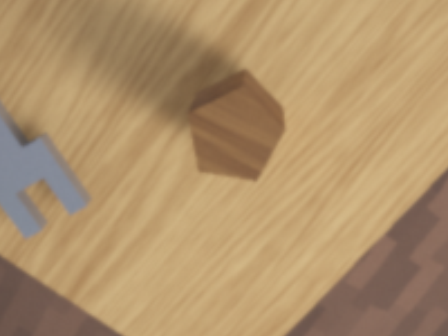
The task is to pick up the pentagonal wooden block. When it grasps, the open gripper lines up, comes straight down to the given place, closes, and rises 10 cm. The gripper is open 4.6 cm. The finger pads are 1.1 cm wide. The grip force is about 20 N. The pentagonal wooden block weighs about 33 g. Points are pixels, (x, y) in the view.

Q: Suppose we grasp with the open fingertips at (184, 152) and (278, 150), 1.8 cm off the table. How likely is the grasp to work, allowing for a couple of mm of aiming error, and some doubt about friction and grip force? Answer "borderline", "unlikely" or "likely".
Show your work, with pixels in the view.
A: Way in: clear.
The fingers overlap it by 2.5 cm from their tips.
Width at the pads: 3.3 cm
Once gripped, the pads press on it about 20° from head-on.
Weight: about 33 g
Center of mass: (236, 124), 1.5 cm horizontally from the middle of where it's gripped
The pads can hold that.
Answer: likely
